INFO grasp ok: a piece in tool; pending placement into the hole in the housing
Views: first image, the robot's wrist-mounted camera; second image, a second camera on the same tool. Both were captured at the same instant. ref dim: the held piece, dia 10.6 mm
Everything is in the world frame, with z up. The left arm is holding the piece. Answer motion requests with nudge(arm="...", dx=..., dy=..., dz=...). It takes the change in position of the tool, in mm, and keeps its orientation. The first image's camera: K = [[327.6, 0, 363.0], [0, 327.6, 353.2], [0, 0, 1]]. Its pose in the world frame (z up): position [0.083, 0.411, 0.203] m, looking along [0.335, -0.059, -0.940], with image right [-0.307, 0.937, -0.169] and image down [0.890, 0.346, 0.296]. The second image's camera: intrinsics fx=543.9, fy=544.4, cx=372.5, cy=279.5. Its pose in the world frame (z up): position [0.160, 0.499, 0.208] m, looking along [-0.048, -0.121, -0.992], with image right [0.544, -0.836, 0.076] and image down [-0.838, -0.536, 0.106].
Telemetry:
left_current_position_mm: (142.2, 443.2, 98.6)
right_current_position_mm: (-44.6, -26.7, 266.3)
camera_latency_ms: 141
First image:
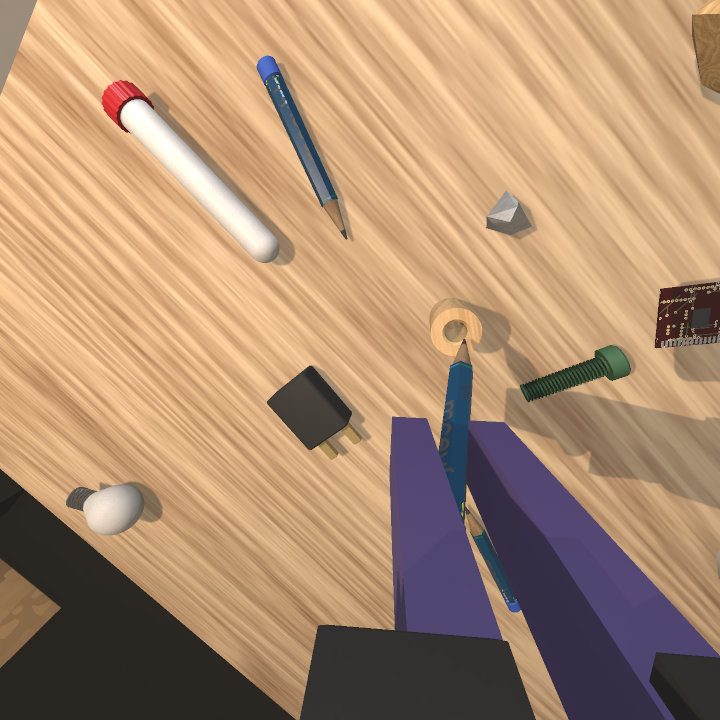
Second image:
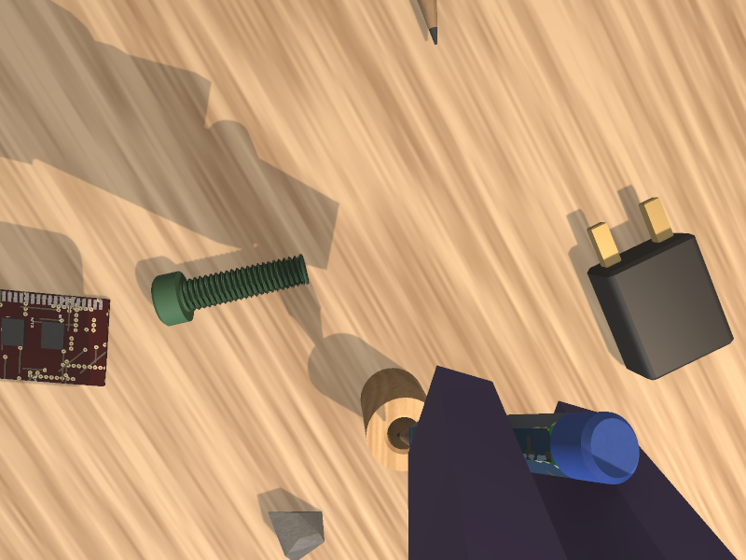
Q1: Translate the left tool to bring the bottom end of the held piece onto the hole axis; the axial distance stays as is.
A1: nudge(arm="left", dx=-0.6, dy=-3.8, dz=0.0)
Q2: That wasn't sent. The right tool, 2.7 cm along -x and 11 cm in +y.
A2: nudge(arm="right", dx=-27.0, dy=110.0, dz=0.0)
